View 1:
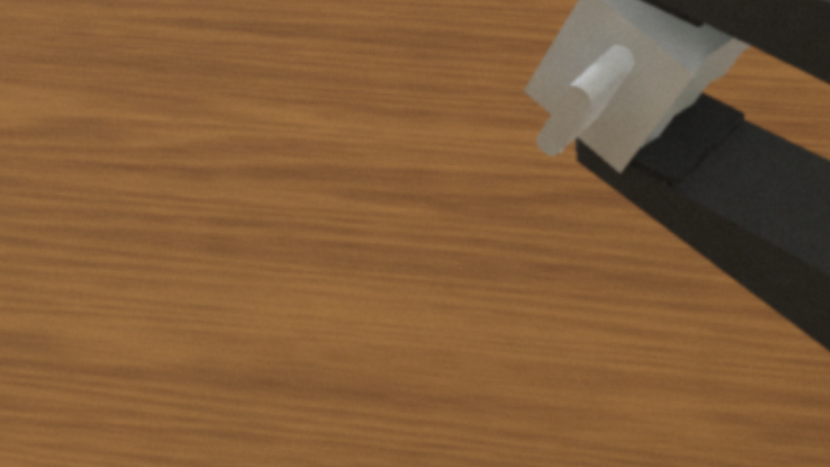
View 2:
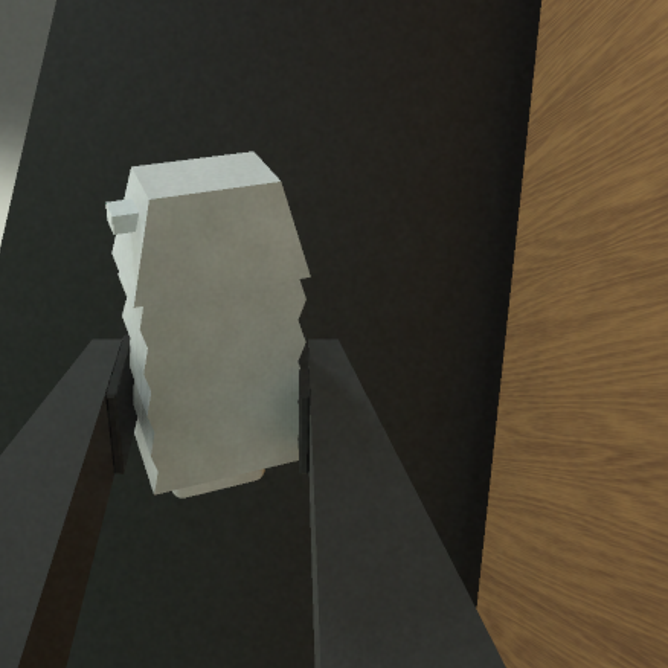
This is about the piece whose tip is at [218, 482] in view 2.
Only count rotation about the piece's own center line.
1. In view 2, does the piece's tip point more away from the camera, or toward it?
away
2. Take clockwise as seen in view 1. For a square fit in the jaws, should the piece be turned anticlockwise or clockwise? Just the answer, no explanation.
anticlockwise
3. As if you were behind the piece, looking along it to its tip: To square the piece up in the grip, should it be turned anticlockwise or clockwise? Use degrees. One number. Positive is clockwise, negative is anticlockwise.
+20
